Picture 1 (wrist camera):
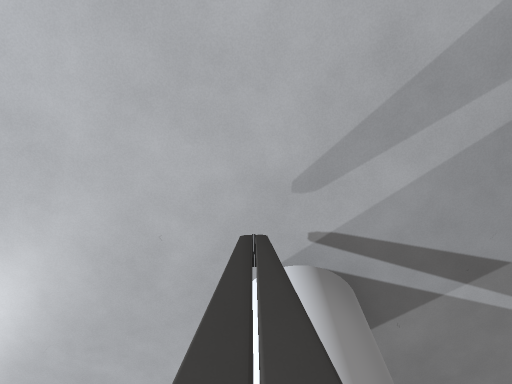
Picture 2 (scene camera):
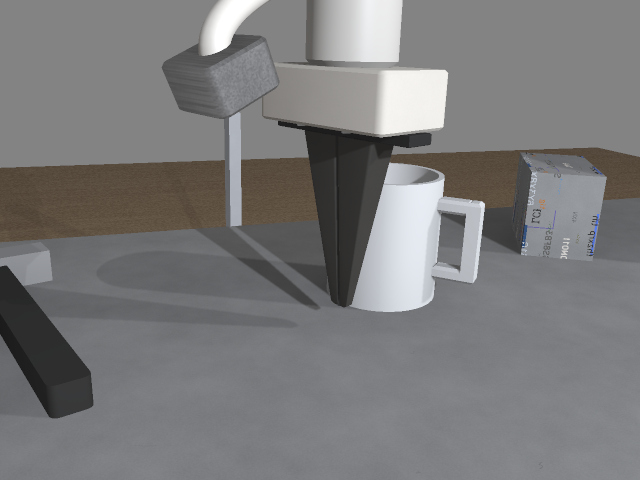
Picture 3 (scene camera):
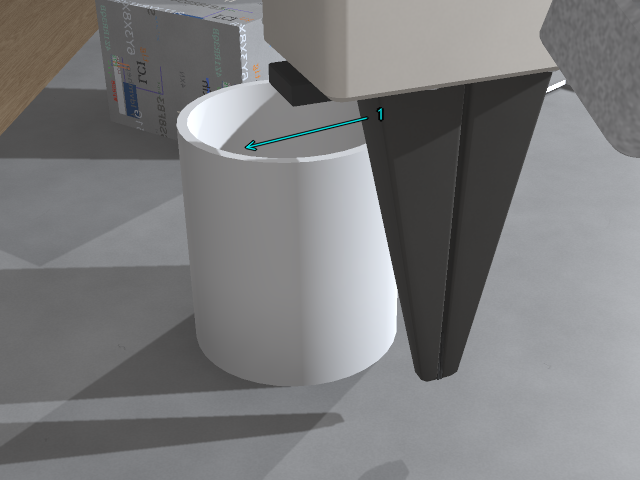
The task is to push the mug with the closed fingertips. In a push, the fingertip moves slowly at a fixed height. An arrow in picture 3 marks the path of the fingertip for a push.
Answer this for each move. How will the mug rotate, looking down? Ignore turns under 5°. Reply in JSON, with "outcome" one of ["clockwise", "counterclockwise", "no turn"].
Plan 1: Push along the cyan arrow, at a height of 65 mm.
{"outcome": "counterclockwise"}
